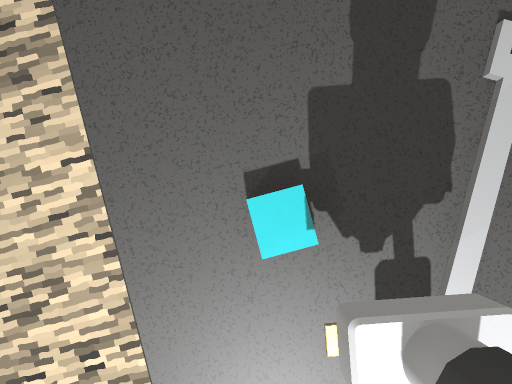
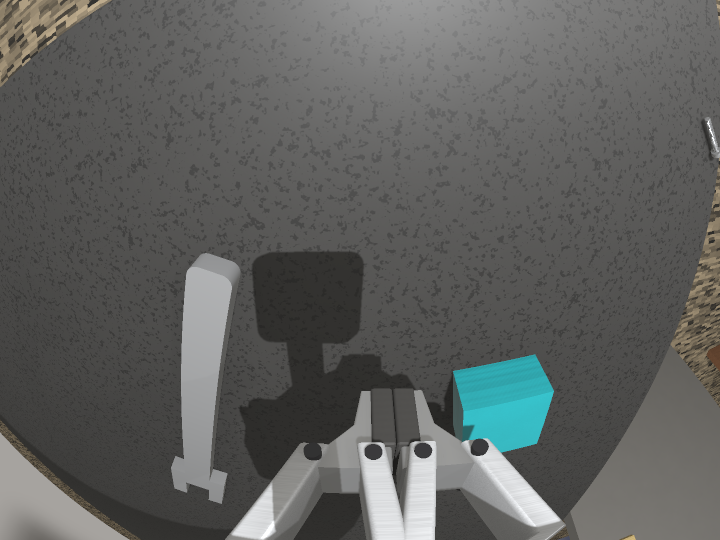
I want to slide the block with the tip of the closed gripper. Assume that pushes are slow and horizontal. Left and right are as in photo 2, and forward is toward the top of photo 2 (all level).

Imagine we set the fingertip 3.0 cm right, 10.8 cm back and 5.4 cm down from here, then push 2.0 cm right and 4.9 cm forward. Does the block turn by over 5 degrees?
Yes
